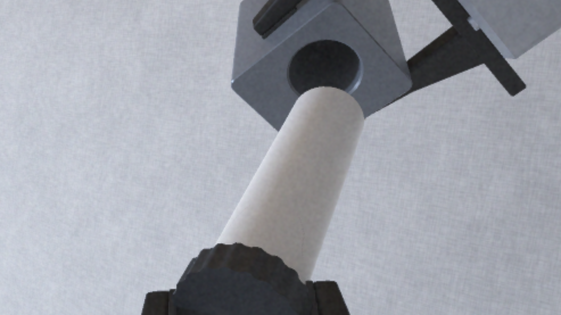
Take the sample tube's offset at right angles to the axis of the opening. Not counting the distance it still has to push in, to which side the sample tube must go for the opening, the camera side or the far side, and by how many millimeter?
To the far side, 2.3 mm.
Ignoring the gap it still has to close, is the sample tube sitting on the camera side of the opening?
Yes
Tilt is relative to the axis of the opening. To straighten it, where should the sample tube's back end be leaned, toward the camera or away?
It should be leaned away from the camera.
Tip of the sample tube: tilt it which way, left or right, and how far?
13.7° to the left
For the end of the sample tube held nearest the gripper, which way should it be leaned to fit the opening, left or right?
right
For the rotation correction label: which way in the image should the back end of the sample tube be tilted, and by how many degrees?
Right, 13.7°
